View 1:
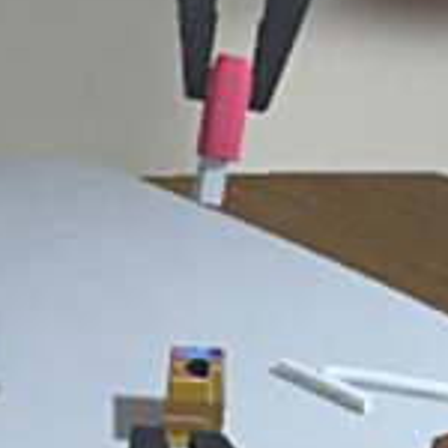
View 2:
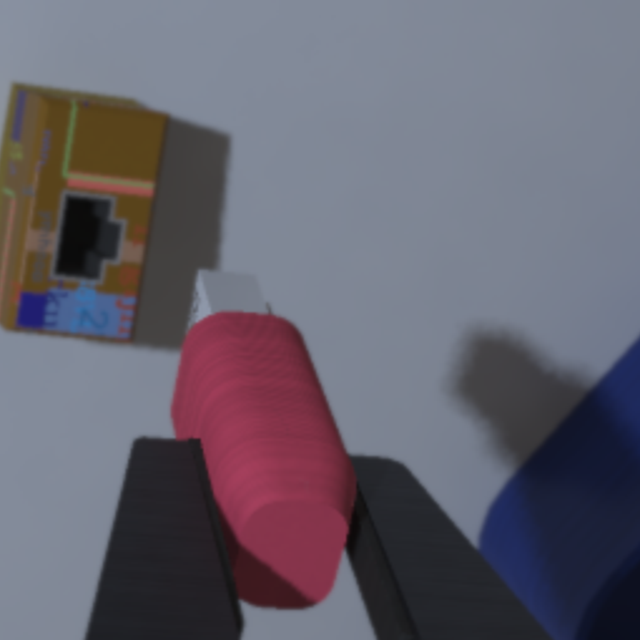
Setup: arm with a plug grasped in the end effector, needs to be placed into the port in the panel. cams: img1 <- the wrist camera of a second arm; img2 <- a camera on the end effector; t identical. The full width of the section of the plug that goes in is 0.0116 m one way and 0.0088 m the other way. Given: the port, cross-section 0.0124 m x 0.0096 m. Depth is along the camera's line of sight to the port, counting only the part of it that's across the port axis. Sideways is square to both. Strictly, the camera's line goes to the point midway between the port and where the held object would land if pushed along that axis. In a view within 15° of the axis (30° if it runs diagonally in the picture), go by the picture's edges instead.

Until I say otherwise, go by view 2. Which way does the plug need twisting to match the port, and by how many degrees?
Clockwise, 3.7°
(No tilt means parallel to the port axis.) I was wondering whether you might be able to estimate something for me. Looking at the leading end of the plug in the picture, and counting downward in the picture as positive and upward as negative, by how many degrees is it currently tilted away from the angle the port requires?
-19.2°
